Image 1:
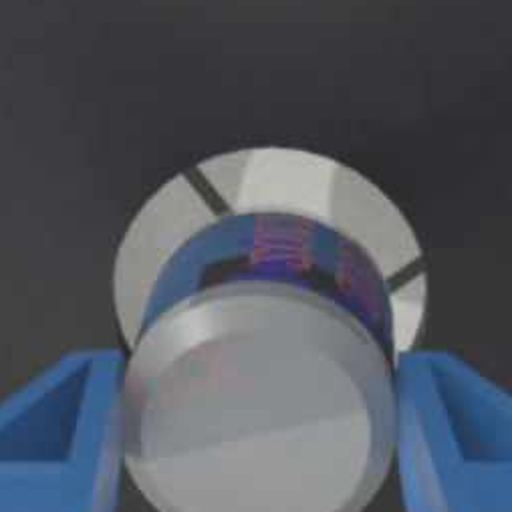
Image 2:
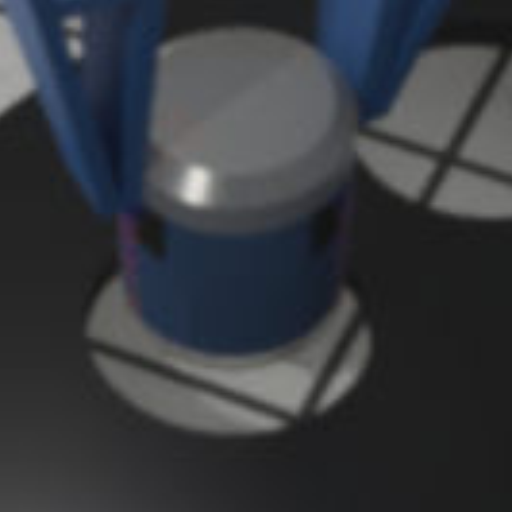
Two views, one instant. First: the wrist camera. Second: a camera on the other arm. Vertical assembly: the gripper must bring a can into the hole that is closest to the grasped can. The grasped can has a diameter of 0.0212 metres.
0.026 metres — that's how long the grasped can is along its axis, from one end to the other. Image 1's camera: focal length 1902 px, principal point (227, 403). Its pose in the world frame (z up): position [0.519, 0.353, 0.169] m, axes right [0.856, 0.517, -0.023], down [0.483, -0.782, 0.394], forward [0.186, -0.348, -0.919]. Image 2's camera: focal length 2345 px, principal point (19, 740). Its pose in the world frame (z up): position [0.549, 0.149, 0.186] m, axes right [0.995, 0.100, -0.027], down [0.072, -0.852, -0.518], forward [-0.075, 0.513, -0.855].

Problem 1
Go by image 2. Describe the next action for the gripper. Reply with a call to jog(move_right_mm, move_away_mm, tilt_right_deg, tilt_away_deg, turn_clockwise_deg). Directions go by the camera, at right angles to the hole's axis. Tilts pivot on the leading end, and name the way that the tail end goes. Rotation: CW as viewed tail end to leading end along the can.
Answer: jog(-0.1, -0.2, 2, 2, 0)
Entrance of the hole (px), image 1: (269, 302)
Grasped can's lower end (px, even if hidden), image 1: (271, 314)
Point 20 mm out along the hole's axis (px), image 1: (268, 389)
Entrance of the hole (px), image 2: (229, 318)
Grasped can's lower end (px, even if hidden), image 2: (232, 295)
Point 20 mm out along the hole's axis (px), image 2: (240, 169)
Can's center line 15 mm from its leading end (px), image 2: (234, 186)
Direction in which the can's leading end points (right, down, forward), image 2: [0.06, 0.49, 0.87]
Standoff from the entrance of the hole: 3.2 mm
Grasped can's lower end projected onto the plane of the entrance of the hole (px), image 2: (230, 317)
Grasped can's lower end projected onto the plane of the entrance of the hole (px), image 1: (271, 301)
